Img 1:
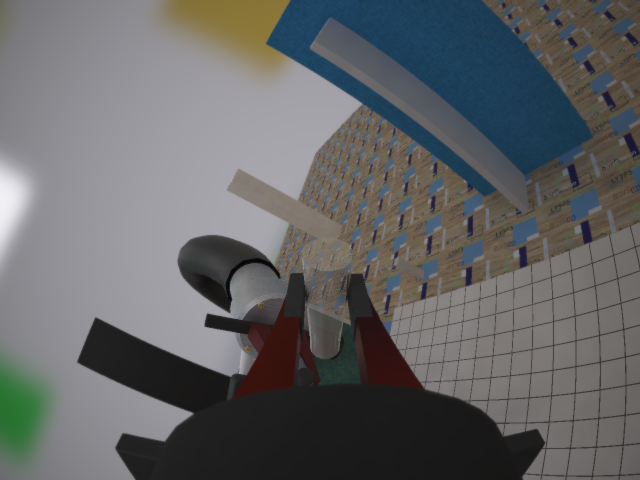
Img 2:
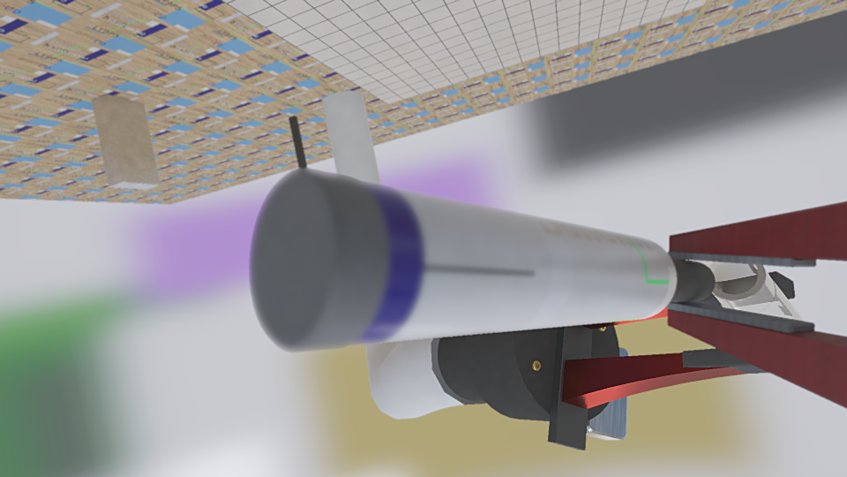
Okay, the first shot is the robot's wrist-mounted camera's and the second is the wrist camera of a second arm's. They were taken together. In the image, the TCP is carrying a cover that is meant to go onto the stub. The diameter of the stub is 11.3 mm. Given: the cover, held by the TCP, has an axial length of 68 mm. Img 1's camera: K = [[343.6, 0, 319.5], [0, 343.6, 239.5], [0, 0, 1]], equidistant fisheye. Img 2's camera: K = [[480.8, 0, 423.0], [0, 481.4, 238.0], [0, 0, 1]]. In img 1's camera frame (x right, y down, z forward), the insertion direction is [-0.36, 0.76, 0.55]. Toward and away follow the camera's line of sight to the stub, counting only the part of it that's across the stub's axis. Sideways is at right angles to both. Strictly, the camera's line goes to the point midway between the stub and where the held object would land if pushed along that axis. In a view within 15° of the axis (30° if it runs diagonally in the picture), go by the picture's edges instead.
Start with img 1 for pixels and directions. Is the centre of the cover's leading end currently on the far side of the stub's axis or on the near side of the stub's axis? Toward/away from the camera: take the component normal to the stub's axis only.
Far side
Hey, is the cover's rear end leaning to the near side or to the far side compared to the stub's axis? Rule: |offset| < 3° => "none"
Near side
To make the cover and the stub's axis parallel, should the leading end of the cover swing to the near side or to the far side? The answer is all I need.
Near side
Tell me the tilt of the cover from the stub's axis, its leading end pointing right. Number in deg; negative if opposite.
17
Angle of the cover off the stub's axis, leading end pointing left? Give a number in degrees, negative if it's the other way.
-17
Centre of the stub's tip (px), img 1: (306, 374)
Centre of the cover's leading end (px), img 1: (324, 346)
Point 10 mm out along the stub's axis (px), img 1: (312, 366)
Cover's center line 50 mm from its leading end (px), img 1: (326, 284)
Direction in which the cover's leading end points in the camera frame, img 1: [-0.01, 0.79, 0.61]
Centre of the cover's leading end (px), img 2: (734, 276)
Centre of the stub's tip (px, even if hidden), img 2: (693, 281)
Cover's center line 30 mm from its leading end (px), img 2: (758, 308)
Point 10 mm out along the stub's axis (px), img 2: (704, 281)
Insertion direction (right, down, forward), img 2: [-0.72, -0.08, -0.69]
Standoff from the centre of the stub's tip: 25.3 mm
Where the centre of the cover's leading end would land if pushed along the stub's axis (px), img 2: (709, 273)
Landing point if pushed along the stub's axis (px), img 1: (309, 369)
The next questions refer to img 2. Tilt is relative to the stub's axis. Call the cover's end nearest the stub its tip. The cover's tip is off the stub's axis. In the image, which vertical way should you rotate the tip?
Down
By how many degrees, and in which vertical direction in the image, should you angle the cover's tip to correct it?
21° down
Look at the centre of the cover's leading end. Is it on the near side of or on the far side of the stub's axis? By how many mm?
Near side, 3.9 mm
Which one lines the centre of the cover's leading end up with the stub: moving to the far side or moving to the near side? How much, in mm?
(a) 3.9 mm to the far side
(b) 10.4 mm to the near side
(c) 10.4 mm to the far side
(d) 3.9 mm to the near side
a
